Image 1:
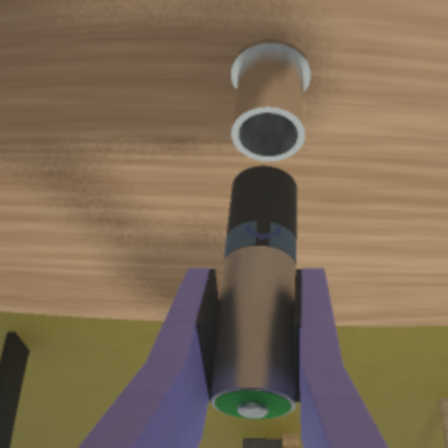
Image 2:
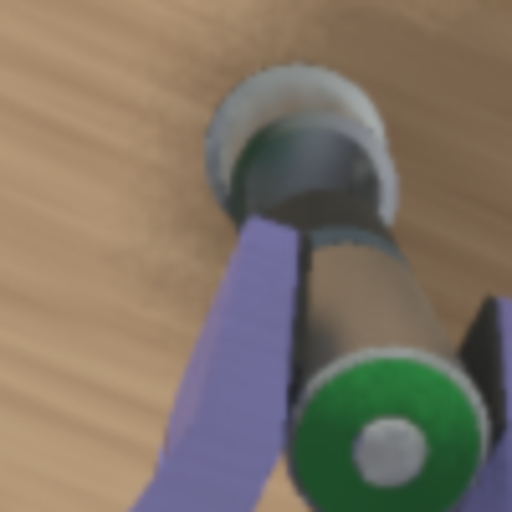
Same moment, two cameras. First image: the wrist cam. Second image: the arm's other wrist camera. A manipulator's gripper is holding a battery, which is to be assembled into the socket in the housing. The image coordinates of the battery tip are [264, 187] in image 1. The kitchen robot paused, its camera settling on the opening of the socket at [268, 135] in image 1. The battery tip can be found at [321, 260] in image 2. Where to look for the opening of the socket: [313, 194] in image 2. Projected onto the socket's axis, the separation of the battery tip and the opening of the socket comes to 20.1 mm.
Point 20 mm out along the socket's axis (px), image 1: [265, 195]
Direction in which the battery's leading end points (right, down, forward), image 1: [-0.01, -0.78, 0.63]
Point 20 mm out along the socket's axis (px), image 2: [330, 233]
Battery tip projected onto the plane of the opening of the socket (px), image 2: [305, 218]
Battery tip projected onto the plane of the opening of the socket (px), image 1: [267, 127]

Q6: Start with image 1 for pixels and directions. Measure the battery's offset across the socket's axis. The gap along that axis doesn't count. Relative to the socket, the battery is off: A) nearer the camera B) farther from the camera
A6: A

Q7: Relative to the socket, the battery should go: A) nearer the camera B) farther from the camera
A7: B

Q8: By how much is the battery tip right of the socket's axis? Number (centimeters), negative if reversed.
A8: 0.0

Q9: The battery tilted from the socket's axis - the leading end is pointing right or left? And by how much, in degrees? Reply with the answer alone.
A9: Right, 1°
